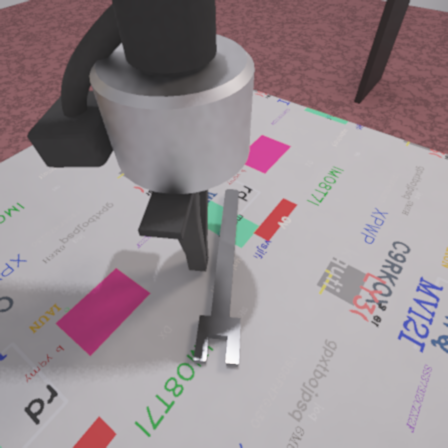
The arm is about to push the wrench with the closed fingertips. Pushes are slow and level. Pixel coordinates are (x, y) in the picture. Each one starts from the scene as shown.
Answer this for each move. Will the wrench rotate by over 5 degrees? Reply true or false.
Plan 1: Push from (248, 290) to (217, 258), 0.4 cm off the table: false
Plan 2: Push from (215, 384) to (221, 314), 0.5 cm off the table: false
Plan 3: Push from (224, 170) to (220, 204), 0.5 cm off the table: false
